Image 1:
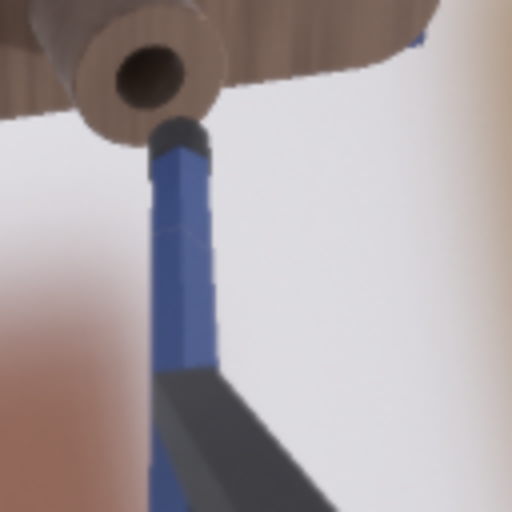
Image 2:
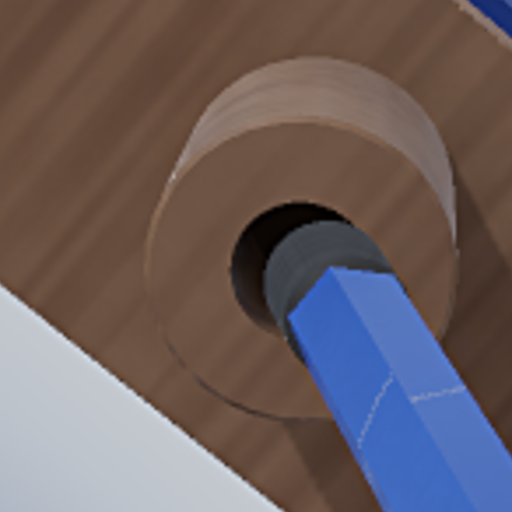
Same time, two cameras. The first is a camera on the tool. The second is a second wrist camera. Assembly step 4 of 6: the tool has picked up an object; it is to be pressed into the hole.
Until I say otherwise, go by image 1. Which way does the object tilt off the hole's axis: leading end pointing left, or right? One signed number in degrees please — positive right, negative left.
14
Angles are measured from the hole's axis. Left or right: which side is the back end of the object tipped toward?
Left
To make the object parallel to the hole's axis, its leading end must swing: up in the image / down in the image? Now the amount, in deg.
down, 4 degrees
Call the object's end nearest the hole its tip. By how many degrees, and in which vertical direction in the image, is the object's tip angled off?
4° up
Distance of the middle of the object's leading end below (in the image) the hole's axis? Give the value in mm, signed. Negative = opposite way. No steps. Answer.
3
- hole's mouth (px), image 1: x=150, y=77
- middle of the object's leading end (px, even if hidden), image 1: x=178, y=140
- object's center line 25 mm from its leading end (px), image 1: x=181, y=241
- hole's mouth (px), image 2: x=301, y=271
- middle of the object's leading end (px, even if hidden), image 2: x=323, y=276
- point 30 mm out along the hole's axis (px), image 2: x=282, y=367
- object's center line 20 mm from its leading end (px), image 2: x=389, y=388
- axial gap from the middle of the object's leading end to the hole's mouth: 14 mm
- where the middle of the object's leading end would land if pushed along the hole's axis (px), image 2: x=329, y=237
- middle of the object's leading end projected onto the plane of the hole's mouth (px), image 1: x=150, y=98
